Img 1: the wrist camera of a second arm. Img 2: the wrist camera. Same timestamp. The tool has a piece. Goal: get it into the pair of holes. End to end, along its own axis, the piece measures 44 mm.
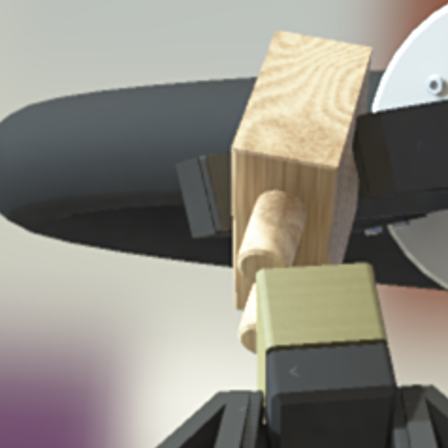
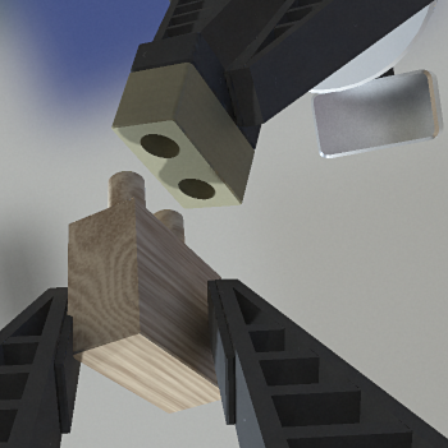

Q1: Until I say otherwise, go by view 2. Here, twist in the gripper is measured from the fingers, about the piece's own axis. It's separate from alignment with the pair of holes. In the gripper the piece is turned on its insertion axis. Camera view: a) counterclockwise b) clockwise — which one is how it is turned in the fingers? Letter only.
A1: a

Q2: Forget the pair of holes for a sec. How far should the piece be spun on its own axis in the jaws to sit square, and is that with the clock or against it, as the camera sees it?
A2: 30.0 degrees with the clock

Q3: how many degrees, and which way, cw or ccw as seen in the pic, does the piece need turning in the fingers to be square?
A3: 30.0° cw

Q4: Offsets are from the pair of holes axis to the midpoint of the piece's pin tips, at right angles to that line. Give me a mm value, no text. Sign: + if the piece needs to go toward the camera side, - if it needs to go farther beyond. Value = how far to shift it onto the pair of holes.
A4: 4.7

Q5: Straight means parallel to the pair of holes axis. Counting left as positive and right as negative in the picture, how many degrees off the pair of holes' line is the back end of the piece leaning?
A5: -15.8°

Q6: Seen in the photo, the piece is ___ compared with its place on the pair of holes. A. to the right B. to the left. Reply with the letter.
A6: B

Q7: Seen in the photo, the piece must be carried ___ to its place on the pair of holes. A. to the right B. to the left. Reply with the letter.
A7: A

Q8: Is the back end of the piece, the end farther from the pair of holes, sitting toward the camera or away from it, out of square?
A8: Toward the camera
